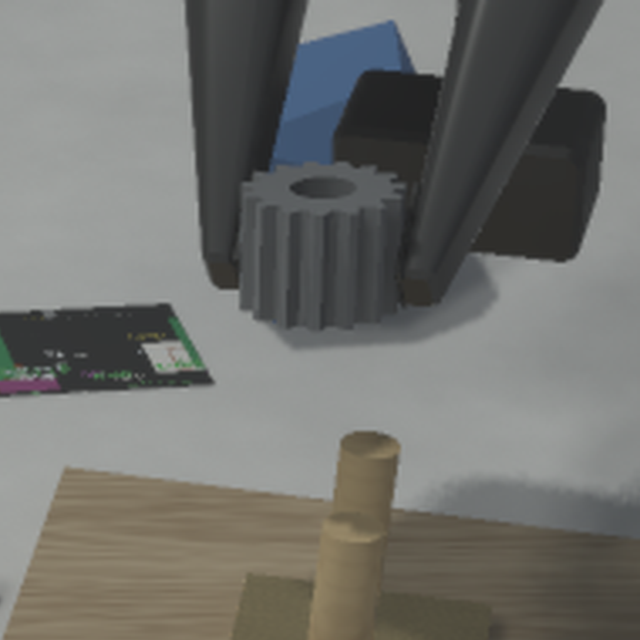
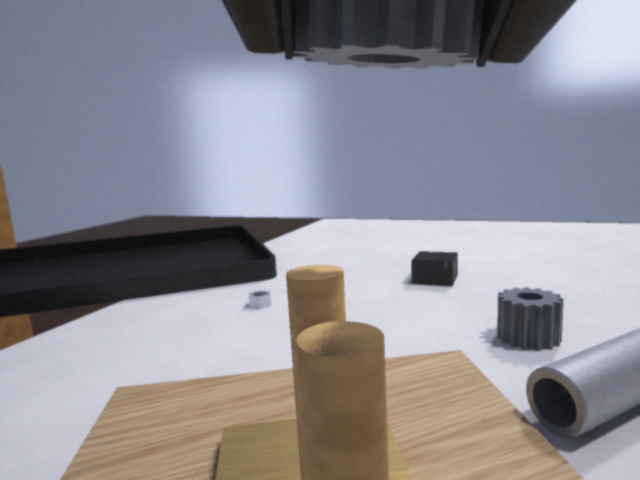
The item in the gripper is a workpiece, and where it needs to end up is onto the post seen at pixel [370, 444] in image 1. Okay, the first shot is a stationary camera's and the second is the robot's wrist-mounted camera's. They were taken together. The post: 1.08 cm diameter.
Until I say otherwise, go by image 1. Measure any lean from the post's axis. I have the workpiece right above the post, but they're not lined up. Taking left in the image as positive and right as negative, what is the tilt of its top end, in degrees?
5°
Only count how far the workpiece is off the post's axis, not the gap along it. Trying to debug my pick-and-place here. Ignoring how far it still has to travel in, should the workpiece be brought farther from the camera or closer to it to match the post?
Farther
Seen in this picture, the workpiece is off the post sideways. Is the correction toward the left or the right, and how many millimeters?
Toward the right, 12.0 mm
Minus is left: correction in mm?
12.0 mm
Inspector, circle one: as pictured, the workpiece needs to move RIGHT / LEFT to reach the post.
Right
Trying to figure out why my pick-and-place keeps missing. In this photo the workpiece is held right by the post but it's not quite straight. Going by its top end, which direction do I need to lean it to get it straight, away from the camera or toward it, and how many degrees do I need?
Toward the camera, 4°
